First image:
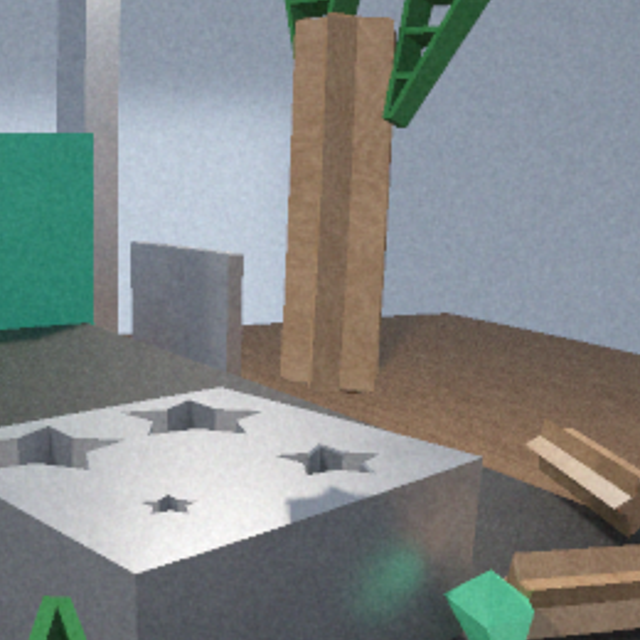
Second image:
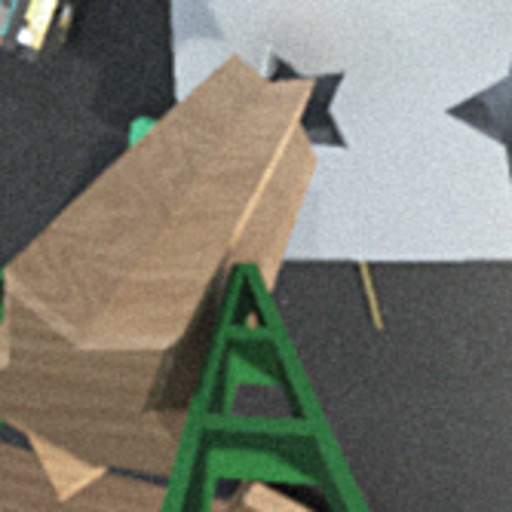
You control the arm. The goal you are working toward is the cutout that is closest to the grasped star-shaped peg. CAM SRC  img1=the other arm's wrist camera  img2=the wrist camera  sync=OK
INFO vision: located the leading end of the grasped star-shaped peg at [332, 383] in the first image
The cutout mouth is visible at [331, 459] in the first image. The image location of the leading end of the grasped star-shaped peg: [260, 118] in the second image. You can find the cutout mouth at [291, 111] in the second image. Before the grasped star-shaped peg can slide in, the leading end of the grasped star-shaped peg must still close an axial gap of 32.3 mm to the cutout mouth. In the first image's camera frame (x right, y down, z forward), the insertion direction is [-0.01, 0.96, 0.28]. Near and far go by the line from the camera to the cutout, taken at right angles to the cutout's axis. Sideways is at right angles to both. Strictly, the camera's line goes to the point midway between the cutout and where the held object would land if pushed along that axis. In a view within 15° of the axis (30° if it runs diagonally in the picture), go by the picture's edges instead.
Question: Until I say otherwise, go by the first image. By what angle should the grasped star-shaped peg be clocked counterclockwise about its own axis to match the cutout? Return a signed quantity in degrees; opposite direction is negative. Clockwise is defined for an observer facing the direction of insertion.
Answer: 0

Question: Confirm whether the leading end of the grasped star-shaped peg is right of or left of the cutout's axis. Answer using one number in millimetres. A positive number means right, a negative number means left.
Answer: -1

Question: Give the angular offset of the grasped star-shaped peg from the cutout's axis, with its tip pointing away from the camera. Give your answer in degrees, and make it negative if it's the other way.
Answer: +1

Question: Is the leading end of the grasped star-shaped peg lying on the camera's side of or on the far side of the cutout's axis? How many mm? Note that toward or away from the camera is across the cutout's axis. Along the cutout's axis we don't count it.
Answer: 9 mm to the camera's side

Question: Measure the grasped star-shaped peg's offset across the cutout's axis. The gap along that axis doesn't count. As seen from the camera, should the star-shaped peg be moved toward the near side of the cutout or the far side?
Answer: far
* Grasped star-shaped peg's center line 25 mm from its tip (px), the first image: [336, 317]
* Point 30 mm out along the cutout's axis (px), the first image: [335, 384]
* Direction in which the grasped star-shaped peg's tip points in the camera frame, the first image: [-0.03, 0.95, 0.30]
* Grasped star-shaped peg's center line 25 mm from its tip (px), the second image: [241, 145]
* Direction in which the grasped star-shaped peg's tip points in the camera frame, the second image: [0.06, -0.28, 0.96]
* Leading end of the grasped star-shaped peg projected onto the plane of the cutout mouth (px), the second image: [276, 89]
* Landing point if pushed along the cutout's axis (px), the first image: [328, 466]
